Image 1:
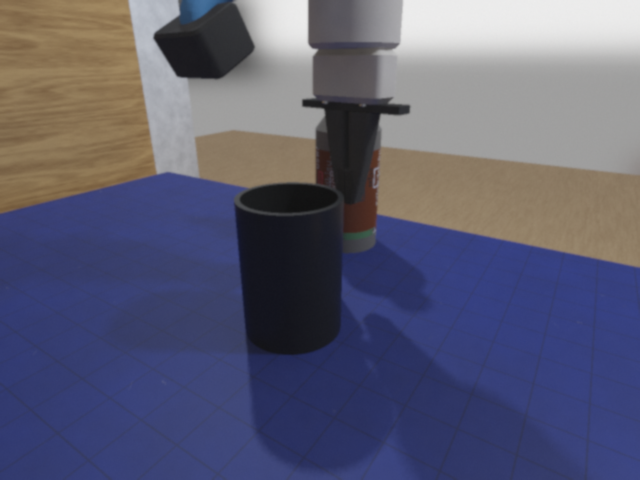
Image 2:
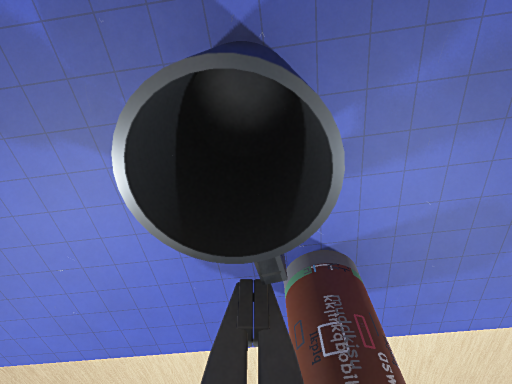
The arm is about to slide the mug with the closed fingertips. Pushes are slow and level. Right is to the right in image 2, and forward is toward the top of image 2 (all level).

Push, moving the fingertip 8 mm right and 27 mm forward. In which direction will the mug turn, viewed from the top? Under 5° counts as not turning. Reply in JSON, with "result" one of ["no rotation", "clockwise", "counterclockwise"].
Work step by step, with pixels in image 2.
The push goes from [253, 288] to [270, 248].
In image 2, it goes mostly up.
The center of mass is at [243, 139]. Projected to the push's height, it's at [239, 166].
The push's line passes right of the center of mass.
Pushing up, right of the center of mass, turns it counterclockwise.
Answer: {"result": "counterclockwise"}

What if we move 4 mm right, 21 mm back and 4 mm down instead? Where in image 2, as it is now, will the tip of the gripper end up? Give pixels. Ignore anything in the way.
[260, 308]

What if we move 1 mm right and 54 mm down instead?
[255, 224]

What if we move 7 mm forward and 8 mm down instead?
[253, 266]
